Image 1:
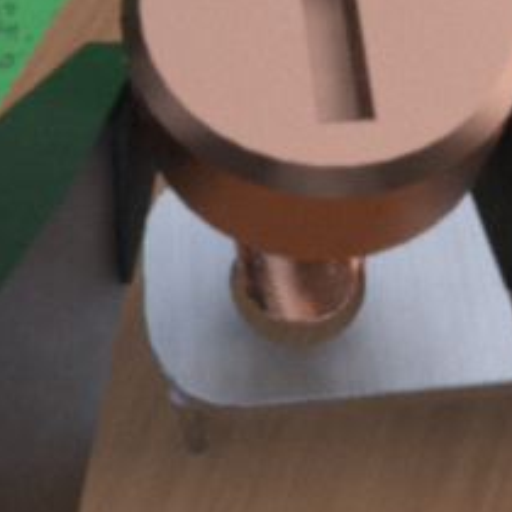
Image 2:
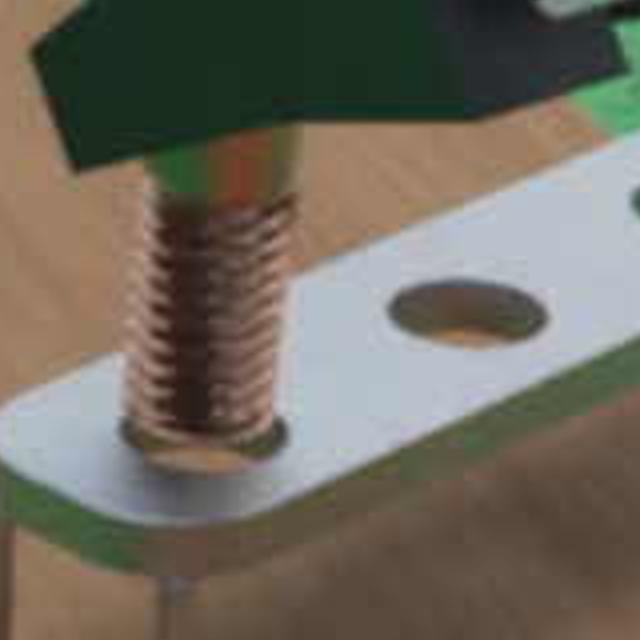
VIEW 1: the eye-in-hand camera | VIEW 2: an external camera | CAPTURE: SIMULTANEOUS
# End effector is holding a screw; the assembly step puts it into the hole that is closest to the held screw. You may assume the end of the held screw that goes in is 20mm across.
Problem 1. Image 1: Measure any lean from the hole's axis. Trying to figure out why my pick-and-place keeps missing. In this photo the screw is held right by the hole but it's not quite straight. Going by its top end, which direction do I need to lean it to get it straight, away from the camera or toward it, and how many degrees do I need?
Away from the camera, 4°
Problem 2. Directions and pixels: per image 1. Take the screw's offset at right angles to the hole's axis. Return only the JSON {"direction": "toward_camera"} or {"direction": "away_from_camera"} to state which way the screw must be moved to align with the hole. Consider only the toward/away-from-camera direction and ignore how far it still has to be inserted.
{"direction": "toward_camera"}
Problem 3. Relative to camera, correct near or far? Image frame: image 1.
Near
